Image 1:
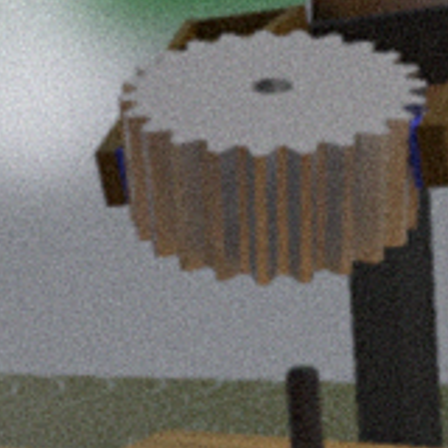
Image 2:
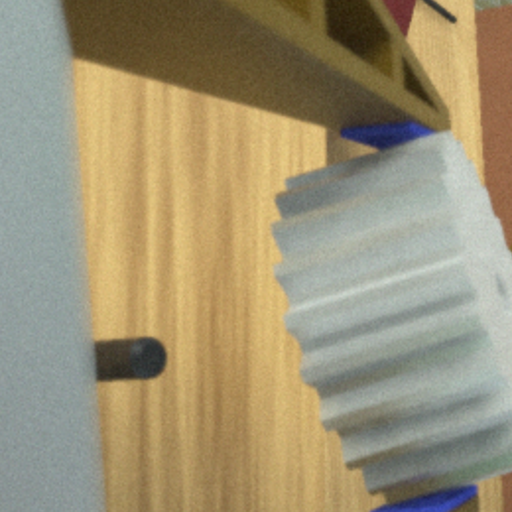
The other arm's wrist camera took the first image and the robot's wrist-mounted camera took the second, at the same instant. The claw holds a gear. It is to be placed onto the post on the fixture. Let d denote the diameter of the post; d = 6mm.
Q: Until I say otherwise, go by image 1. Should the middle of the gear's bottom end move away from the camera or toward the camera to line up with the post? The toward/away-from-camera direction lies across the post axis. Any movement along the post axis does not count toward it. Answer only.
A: Away
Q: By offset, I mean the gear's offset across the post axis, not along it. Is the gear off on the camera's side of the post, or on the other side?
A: the camera's side
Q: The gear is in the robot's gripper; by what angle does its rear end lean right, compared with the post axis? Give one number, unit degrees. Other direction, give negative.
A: +3
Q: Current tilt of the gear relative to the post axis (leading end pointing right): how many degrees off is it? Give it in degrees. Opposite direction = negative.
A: -3
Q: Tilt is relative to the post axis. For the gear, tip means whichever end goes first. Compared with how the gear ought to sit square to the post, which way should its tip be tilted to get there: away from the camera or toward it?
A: Toward it
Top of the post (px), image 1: (301, 367)
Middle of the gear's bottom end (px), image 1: (274, 207)
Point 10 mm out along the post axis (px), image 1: (297, 310)
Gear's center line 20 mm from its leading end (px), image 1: (272, 91)
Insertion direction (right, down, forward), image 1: [0.08, 0.98, 0.19]
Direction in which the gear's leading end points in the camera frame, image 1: [0.03, 0.80, 0.60]
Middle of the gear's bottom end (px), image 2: (356, 340)
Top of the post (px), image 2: (153, 357)
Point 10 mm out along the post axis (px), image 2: (208, 354)
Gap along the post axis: 28.2 mm
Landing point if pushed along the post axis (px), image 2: (199, 350)
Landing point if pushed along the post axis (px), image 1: (286, 376)
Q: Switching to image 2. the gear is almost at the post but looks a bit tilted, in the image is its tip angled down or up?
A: its tip is angled down.
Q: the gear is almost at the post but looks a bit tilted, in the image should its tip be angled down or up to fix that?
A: its tip should be angled up.
